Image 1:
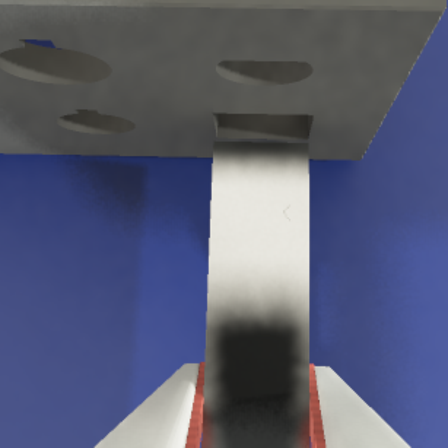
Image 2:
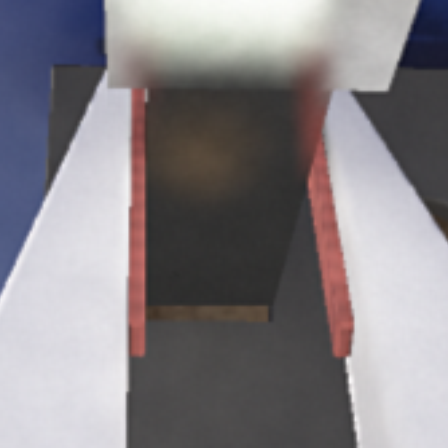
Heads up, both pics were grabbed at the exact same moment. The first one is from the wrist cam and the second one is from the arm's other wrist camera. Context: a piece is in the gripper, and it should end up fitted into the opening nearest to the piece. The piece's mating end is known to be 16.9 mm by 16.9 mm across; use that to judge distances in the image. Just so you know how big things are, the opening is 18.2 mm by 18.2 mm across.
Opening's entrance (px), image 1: [262, 127]
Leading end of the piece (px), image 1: [260, 152]
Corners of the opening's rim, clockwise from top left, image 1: [212, 113], [314, 115], [307, 139], [217, 138]
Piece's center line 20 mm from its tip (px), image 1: [258, 262]
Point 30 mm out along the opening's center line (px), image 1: [260, 292]
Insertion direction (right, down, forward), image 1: [0.02, -0.94, 0.35]
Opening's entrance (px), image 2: [202, 250]
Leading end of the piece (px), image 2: [206, 238]
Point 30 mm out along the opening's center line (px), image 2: [212, 163]
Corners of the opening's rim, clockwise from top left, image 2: [136, 183], [265, 184], [272, 321], [135, 320]
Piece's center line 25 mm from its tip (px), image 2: [215, 164]
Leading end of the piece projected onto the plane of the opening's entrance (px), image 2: [204, 251]
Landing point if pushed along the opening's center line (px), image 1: [261, 126]
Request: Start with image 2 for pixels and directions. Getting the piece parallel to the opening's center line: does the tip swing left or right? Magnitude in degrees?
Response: 0°
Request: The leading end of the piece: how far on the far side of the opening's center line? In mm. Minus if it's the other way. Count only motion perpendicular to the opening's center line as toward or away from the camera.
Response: 0
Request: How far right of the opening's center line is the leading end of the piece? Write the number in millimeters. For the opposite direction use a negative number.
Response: 0
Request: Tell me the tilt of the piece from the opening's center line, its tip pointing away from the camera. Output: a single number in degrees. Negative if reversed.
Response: 0
